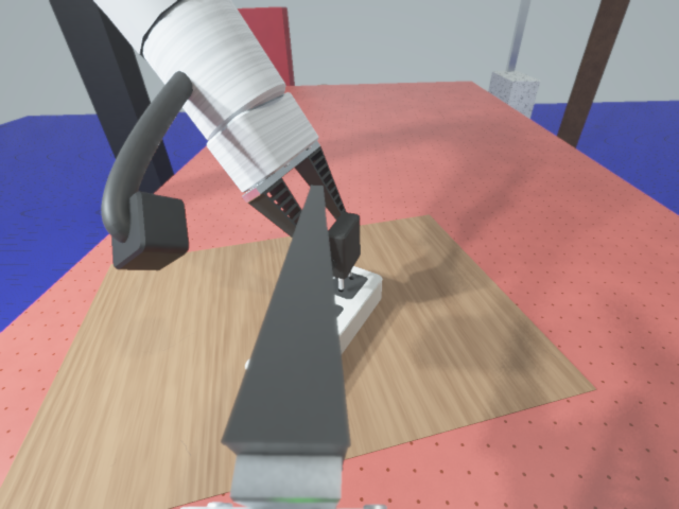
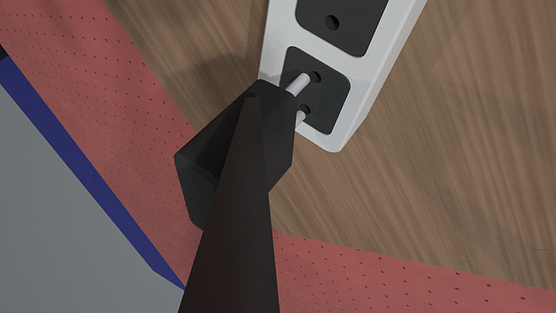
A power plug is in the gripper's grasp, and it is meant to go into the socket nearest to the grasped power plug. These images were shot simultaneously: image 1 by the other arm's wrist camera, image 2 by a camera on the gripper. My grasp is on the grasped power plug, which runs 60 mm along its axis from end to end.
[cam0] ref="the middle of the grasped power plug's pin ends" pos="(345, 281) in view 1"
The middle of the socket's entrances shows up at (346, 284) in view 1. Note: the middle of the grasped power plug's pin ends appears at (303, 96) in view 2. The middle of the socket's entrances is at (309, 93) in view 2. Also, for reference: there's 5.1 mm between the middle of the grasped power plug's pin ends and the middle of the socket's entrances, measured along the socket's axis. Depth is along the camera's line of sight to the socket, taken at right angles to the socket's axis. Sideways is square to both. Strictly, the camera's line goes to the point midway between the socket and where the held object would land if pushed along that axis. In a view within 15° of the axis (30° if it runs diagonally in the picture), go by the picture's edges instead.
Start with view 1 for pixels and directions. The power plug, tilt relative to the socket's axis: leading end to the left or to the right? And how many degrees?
0 deg
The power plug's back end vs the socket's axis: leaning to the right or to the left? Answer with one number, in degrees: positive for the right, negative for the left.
0
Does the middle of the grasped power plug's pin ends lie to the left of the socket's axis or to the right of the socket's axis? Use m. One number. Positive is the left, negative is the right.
0.0010
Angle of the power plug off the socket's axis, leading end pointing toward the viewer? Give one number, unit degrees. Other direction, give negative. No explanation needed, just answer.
-1
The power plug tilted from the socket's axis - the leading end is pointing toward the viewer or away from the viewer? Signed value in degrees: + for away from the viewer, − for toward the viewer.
1
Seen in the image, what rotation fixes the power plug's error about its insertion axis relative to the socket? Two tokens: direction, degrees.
clockwise 9
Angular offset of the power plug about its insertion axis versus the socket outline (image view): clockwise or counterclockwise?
counterclockwise
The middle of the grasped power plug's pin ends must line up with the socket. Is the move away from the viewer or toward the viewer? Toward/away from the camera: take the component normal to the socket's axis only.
Away
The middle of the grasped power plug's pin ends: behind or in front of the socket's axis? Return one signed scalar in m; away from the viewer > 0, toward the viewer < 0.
-0.0023
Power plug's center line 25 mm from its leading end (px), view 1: (344, 259)
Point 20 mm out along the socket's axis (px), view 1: (346, 266)
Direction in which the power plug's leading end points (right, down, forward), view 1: [0.04, 0.81, 0.59]
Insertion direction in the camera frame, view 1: [0.03, 0.81, 0.58]
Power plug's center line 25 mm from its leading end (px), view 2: (266, 135)
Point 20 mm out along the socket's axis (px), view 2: (281, 123)
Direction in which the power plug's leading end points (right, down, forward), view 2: [0.56, -0.63, 0.53]
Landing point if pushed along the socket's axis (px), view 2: (310, 89)
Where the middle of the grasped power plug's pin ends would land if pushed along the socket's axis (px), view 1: (345, 285)
